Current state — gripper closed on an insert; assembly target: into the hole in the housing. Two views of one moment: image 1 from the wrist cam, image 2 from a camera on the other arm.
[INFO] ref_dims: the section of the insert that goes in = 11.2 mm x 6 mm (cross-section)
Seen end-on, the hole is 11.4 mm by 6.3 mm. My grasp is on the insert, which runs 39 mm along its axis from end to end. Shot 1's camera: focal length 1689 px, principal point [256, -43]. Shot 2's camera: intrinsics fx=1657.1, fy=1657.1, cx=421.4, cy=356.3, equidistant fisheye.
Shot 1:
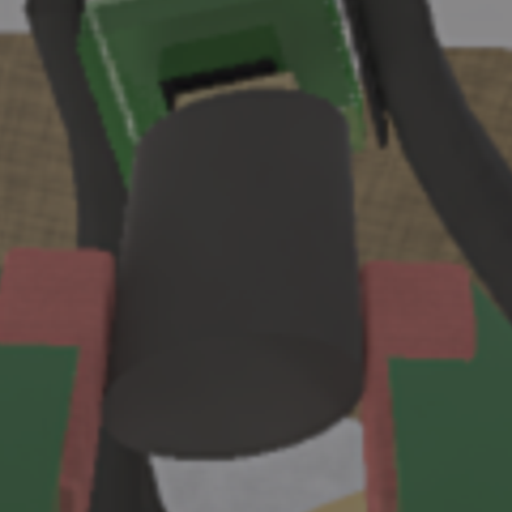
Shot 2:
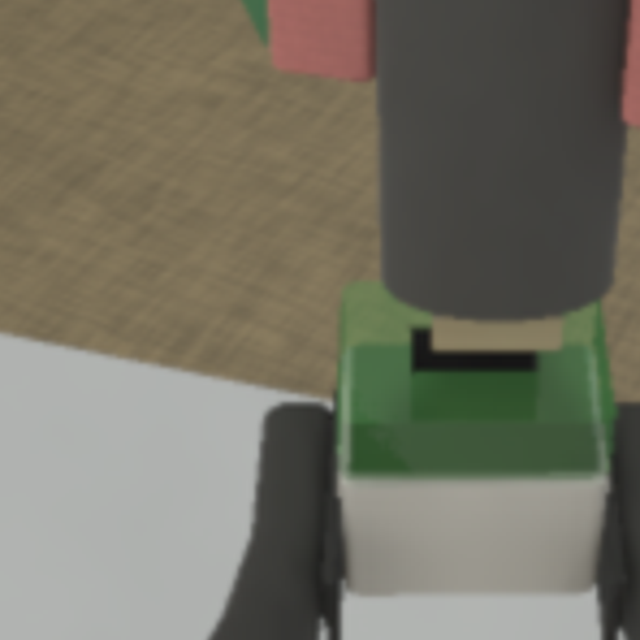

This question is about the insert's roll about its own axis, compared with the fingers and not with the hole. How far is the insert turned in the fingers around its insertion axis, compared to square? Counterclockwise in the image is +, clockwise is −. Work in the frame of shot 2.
16°

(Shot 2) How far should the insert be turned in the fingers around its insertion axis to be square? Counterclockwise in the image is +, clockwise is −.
-16°

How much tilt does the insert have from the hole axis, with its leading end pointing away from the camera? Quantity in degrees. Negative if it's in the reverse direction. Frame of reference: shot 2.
0

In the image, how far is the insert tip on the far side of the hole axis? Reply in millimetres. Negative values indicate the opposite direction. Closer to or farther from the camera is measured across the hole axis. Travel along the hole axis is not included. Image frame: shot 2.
-0.1

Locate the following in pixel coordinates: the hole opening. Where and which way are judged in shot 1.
[223, 95]

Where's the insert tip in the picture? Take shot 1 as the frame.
[242, 108]

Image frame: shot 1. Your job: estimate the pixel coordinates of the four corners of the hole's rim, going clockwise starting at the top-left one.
[157, 80], [273, 56], [289, 110], [174, 133]

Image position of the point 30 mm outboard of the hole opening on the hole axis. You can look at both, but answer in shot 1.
[211, 301]

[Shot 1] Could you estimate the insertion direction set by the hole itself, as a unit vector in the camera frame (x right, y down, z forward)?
[0.01, -0.48, 0.88]

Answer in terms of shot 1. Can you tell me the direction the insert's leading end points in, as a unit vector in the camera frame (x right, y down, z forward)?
[0.01, -0.48, 0.88]

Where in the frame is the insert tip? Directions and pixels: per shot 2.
[495, 329]

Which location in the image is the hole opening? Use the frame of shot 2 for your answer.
[473, 348]

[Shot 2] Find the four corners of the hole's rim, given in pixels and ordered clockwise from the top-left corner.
[409, 326], [534, 325], [539, 372], [410, 373]

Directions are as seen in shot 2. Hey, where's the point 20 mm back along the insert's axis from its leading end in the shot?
[502, 143]

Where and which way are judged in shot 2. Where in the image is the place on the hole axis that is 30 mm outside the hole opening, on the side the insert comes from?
[481, 64]

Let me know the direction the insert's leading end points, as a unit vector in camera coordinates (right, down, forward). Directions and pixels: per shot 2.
[0.00, 0.74, 0.67]

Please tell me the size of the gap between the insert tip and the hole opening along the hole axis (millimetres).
2.6

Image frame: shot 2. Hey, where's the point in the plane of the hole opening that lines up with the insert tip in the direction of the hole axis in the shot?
[494, 350]

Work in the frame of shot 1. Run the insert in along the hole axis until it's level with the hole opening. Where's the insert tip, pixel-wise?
[243, 93]
